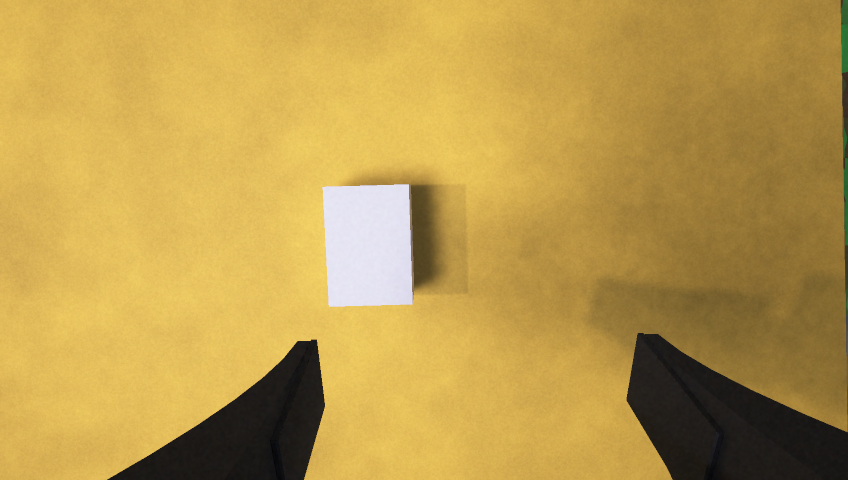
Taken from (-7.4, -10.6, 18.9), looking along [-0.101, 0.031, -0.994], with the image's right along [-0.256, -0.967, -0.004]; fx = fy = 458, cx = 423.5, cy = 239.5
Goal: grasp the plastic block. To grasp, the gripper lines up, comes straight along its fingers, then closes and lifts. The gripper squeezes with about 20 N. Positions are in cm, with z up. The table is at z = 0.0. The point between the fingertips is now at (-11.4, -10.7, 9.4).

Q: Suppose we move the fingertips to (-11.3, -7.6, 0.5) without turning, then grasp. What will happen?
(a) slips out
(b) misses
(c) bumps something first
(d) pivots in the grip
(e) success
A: e

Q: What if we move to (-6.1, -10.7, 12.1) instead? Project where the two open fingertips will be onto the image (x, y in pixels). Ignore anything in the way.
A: (177, 109) and (639, 99)

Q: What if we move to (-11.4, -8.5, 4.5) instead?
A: (289, 331) and (496, 326)

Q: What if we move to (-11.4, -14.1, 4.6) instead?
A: (458, 288) and (670, 283)

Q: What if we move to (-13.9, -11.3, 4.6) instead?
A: (393, 384) and (599, 380)

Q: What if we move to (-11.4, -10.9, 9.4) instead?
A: (330, 370) and (640, 364)

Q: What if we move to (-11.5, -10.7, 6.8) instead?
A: (345, 340) and (591, 335)
